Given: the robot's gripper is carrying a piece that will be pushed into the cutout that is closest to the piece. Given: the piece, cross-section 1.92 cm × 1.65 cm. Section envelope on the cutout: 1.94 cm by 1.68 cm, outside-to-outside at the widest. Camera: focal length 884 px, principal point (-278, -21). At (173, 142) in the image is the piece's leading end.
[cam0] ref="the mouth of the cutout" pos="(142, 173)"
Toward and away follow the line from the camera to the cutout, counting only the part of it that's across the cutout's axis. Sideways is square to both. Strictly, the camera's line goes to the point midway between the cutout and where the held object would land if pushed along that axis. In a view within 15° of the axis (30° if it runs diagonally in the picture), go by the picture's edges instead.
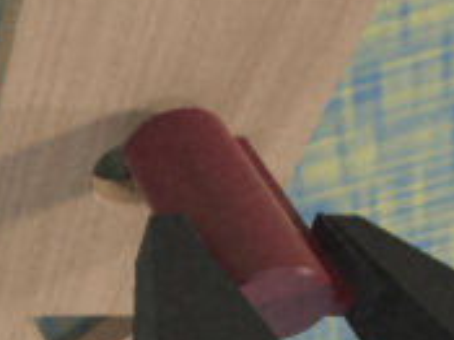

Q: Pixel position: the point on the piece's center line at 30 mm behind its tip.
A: (265, 296)
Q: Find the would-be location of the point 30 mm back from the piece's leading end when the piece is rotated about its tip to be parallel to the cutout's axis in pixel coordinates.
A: (266, 295)
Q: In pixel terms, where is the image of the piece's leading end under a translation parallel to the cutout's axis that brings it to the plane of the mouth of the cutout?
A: (165, 129)
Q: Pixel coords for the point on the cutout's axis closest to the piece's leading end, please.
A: (149, 187)
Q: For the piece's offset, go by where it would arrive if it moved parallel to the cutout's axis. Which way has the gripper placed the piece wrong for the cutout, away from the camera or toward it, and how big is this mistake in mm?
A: Toward the camera, 8 mm.
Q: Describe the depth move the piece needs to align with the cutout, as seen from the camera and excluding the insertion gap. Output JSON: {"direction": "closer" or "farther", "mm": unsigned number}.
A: {"direction": "farther", "mm": 8}
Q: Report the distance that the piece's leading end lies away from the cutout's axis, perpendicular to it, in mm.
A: 10 mm
